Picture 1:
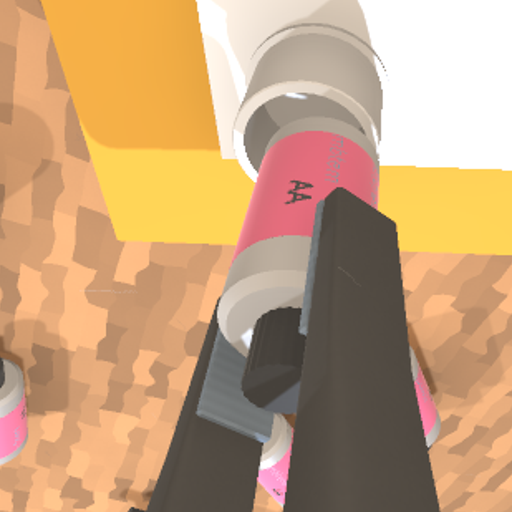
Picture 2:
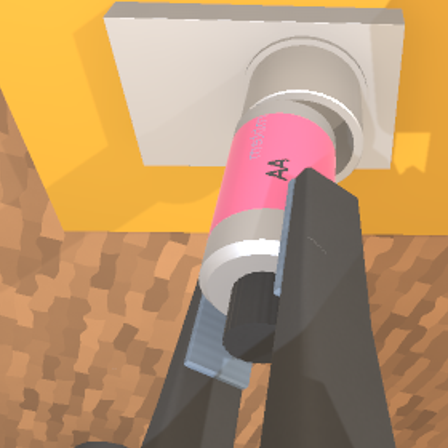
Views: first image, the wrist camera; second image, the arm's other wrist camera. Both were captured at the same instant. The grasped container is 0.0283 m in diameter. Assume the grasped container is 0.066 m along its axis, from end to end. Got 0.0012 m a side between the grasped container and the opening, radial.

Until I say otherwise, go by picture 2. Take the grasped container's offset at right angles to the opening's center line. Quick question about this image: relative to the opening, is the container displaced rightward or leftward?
It's displaced leftward.
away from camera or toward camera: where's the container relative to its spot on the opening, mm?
toward camera, 2.6 mm
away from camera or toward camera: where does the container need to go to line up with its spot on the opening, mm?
away from camera, 2.6 mm
